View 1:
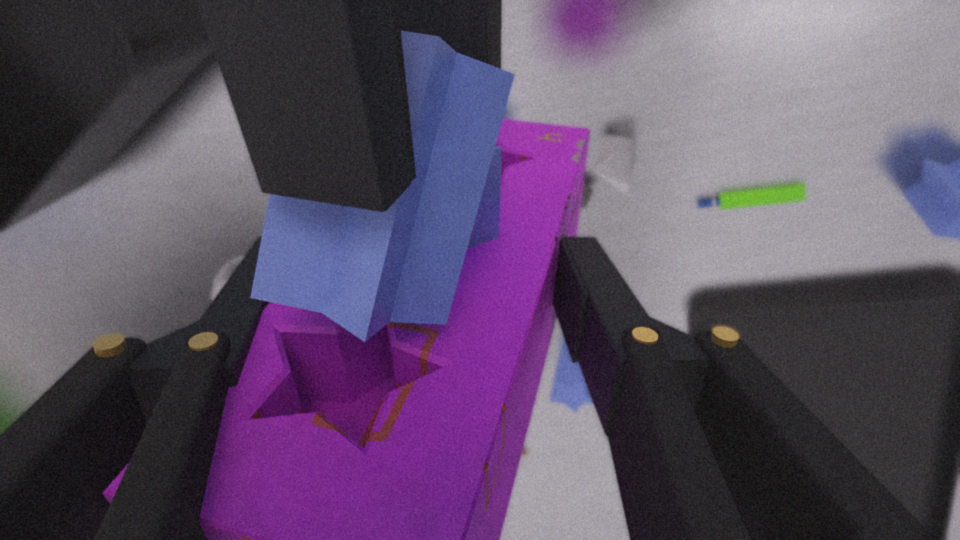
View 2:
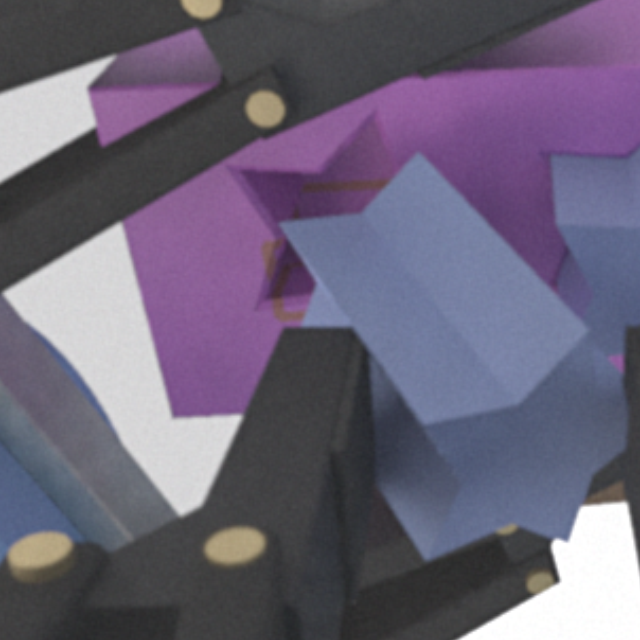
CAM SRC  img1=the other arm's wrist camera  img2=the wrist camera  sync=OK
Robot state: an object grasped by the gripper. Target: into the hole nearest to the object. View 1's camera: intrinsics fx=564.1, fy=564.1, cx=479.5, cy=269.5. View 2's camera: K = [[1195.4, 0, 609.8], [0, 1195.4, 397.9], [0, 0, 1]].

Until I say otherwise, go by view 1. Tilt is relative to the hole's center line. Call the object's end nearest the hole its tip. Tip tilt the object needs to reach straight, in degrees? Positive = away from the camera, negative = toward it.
+19°
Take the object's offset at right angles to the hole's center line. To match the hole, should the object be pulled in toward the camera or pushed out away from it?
Pulled in
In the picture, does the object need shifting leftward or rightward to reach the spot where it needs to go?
It needs shifting leftward.
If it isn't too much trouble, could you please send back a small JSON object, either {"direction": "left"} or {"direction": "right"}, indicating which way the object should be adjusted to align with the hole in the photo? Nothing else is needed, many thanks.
{"direction": "left"}
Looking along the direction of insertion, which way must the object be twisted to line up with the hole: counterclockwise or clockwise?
counterclockwise
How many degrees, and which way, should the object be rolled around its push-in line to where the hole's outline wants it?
4° counterclockwise.
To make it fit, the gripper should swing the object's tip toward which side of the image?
Right
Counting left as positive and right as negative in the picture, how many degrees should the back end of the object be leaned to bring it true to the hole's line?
22°
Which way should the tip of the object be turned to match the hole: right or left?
Right
